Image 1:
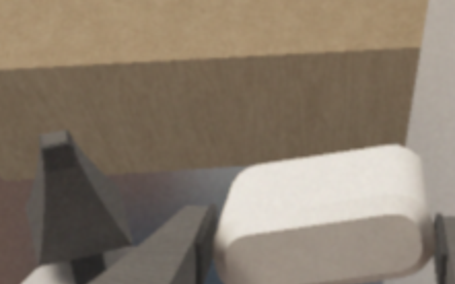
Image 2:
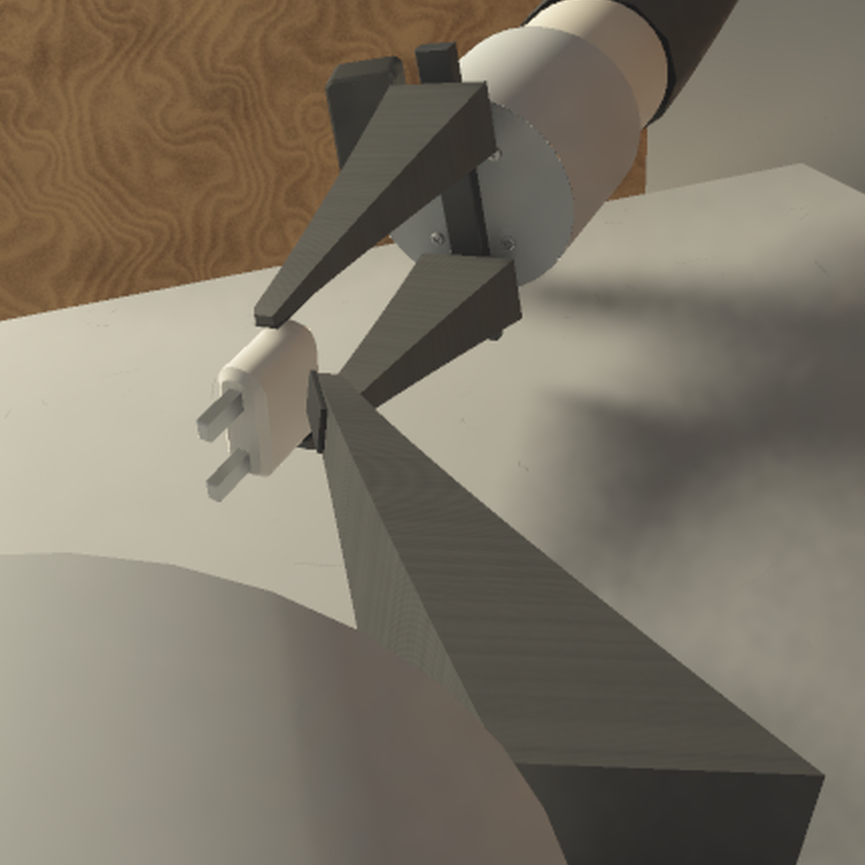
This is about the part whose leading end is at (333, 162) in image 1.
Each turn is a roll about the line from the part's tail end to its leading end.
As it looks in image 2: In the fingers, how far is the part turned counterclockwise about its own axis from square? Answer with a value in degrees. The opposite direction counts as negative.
-11

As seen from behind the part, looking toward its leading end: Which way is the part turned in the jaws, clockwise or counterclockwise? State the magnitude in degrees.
11° counterclockwise

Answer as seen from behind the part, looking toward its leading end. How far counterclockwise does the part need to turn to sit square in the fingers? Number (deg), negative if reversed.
-11

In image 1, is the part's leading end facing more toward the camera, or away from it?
Away

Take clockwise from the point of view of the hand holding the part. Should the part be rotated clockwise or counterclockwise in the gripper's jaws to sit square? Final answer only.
Clockwise
